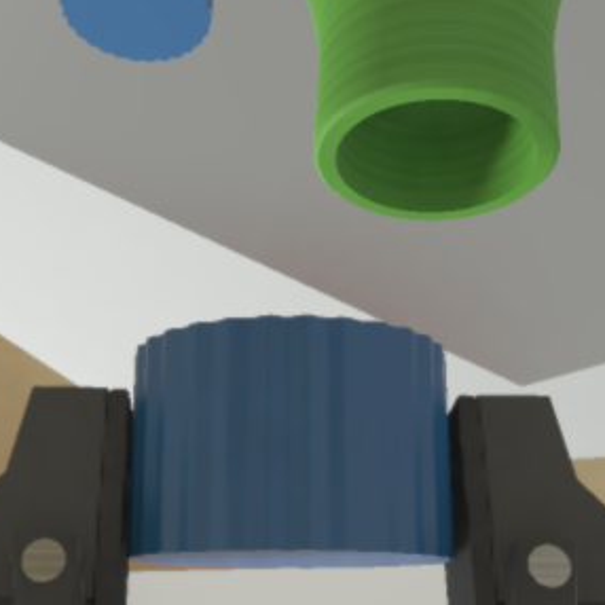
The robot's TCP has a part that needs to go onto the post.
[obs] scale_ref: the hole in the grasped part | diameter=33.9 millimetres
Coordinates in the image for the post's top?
(434, 160)

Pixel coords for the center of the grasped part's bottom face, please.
(289, 358)

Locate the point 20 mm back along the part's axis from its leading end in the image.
(289, 519)

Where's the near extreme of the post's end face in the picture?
(444, 87)

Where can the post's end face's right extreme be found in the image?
(553, 161)

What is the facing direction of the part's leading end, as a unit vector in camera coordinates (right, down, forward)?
[0.01, -0.97, 0.25]

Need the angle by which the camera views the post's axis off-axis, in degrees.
56.2°

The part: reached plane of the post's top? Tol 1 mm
no

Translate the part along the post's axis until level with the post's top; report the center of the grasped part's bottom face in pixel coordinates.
(301, 154)

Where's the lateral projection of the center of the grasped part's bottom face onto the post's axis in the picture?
(435, 366)

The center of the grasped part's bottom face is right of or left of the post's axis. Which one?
left

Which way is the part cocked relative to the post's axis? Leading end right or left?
left

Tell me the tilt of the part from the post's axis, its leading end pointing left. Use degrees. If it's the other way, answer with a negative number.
2.5

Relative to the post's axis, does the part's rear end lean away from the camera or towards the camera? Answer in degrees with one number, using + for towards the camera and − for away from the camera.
-8.8

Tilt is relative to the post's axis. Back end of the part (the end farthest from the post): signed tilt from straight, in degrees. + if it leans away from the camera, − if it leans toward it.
8.8°

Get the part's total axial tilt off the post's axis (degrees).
9.1°

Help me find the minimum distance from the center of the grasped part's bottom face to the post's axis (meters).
0.0182 m
